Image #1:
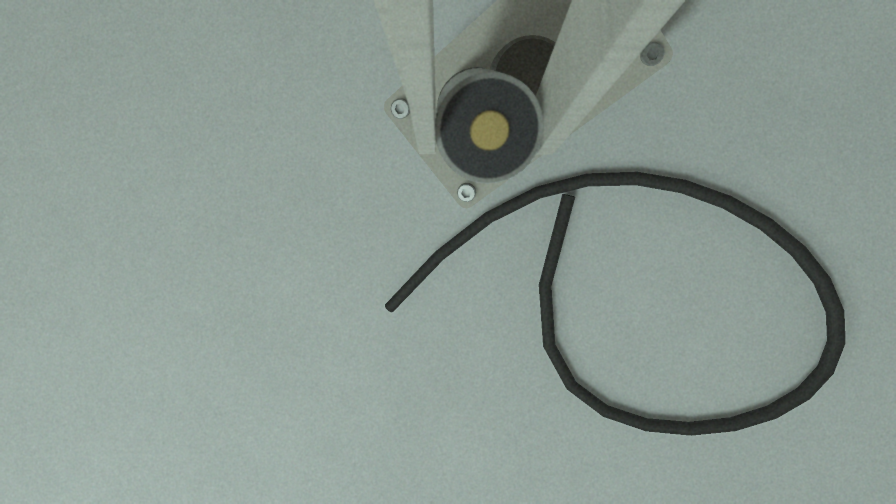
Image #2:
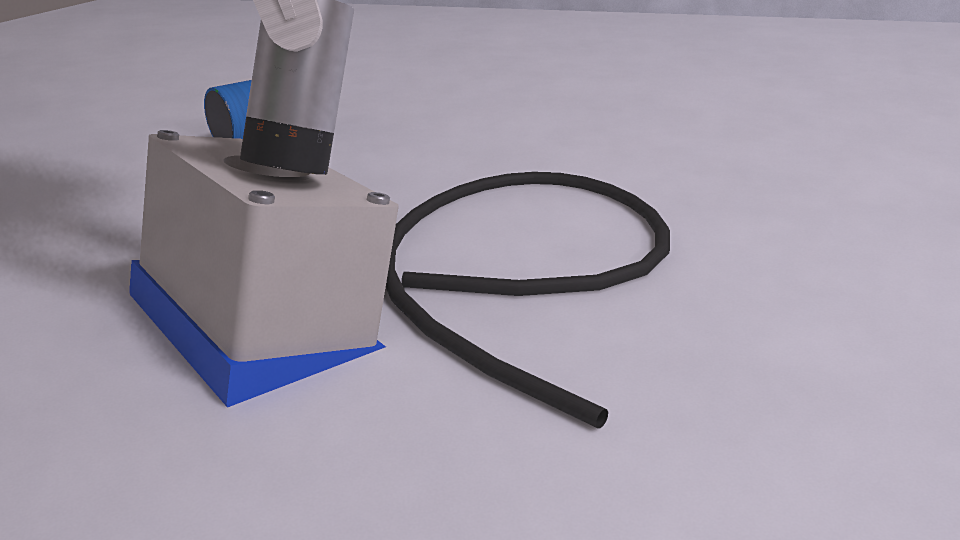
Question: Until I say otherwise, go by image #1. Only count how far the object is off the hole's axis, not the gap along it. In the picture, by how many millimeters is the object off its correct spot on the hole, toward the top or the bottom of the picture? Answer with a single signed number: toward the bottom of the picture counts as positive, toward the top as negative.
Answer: +9 mm

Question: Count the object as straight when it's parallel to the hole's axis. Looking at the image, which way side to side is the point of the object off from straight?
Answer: Left

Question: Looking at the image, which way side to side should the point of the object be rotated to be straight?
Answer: Right

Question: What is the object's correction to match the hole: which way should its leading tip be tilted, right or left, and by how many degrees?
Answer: Right, 10 degrees

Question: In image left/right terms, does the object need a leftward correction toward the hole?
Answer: No
